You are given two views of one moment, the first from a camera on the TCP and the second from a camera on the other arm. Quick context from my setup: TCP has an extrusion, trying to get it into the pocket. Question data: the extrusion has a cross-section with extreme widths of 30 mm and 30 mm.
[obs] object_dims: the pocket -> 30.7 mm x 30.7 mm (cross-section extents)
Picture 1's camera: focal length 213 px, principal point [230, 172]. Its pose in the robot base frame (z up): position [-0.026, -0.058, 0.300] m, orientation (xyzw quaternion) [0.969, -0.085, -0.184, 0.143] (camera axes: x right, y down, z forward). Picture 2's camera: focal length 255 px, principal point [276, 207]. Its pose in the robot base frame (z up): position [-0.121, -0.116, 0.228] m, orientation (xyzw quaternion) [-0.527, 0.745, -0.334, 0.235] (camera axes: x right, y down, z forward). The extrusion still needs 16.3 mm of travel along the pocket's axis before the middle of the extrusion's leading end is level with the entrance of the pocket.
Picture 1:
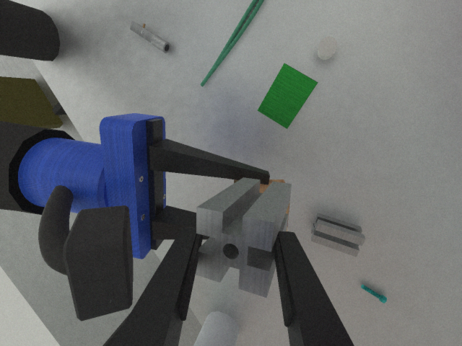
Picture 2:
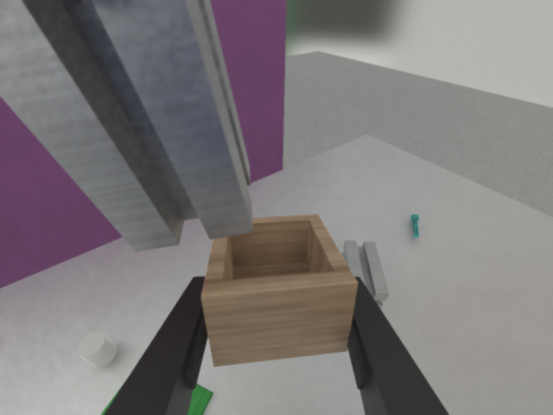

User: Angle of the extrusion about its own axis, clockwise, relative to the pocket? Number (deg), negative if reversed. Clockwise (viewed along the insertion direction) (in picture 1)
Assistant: +1
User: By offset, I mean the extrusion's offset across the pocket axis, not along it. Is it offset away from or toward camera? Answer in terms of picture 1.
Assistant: Toward
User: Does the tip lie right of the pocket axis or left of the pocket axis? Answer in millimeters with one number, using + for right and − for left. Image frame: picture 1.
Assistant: +4
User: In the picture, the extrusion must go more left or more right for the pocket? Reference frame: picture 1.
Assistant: More left
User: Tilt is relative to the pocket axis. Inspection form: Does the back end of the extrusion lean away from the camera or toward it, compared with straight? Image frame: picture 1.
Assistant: The back end leans 12° toward the camera.
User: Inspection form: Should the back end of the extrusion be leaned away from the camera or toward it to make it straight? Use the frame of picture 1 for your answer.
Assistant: The back end should be leaned 12° away from the camera.
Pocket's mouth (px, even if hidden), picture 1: [260, 218]
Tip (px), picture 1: [264, 203]
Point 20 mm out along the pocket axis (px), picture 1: [262, 235]
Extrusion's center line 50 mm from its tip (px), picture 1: [238, 241]
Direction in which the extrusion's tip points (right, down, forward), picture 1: [0.36, -0.18, 0.91]
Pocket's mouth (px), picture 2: [273, 244]
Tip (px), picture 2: [200, 202]
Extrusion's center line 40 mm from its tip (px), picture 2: [128, 45]
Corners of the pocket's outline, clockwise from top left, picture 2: [228, 224], [309, 219], [334, 271], [222, 280]
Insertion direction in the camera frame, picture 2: [0.01, 0.90, 0.43]
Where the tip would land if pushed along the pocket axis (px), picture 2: [207, 248]
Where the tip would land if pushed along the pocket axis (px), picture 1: [262, 192]
